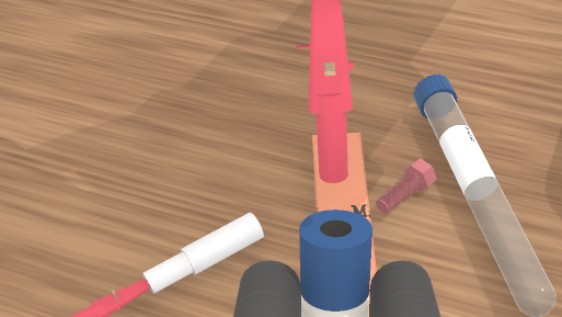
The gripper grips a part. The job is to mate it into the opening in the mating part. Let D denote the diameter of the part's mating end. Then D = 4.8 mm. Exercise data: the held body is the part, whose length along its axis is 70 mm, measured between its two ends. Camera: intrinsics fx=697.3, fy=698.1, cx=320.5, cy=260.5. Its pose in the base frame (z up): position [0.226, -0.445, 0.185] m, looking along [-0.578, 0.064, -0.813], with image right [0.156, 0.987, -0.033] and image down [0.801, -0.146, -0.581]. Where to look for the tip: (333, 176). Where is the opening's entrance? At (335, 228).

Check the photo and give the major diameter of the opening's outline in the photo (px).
32 px
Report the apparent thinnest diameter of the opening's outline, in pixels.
17 px
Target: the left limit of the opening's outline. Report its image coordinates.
(319, 228)
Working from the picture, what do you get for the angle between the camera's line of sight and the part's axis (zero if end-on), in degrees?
60°
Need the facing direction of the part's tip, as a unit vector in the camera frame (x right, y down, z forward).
[0.05, 0.80, 0.60]
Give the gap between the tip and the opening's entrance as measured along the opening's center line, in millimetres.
8.9 mm
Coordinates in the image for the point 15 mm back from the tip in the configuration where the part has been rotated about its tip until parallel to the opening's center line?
(334, 88)
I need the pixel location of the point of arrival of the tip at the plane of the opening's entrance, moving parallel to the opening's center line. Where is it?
(333, 222)
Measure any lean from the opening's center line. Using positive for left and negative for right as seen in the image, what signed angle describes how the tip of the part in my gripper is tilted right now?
-3°
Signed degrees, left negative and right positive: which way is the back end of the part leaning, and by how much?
-3°
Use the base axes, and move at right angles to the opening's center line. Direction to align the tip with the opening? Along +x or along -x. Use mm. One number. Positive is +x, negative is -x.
2.0
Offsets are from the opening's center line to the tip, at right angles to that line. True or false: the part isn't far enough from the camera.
False
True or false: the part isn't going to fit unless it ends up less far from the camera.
True
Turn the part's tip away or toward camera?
toward
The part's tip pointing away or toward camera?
away
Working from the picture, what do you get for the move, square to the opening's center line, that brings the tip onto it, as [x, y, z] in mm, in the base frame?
[2.0, 0.1, 0.7]
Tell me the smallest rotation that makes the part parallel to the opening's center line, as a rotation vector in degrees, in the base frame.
[-3, -1, -1]
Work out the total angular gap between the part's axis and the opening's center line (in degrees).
3°
